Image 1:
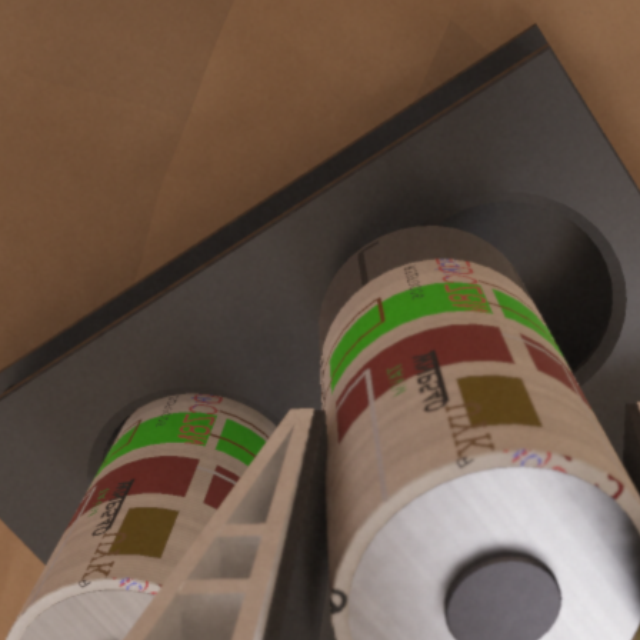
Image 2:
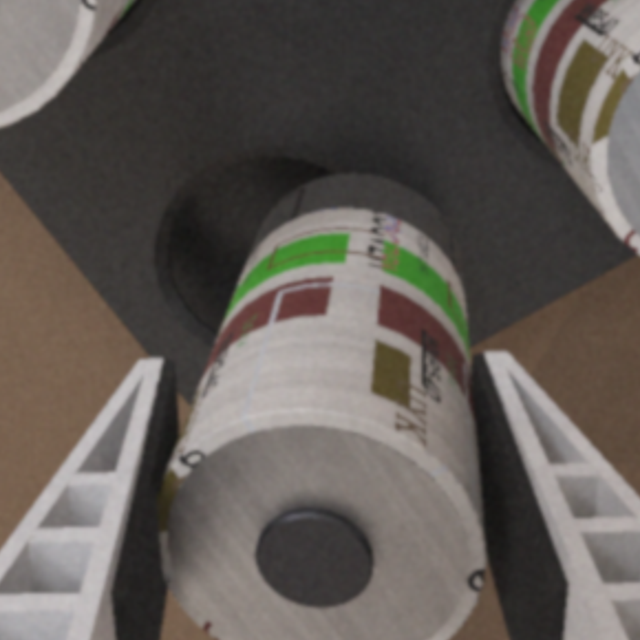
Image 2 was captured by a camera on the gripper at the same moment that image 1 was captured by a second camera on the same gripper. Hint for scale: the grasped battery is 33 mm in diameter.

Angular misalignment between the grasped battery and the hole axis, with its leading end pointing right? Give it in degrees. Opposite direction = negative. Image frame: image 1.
-8

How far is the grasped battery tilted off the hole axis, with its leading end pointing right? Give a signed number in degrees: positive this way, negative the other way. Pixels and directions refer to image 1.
-8
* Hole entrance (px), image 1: (505, 306)
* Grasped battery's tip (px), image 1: (425, 324)
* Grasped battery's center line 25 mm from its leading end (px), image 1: (448, 407)
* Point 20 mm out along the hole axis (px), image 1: (514, 368)
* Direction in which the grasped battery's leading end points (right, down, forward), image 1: [-0.13, -0.32, 0.94]
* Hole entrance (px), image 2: (274, 259)
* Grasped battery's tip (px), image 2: (356, 270)
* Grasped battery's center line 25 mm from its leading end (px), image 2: (343, 355)
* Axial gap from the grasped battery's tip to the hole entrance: 0.50 cm
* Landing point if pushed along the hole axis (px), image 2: (353, 256)
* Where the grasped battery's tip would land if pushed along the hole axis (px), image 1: (425, 309)

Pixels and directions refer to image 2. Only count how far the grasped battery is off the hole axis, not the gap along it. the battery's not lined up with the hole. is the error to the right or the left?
to the right

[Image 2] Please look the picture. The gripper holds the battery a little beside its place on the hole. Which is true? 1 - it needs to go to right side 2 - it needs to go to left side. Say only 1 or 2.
2
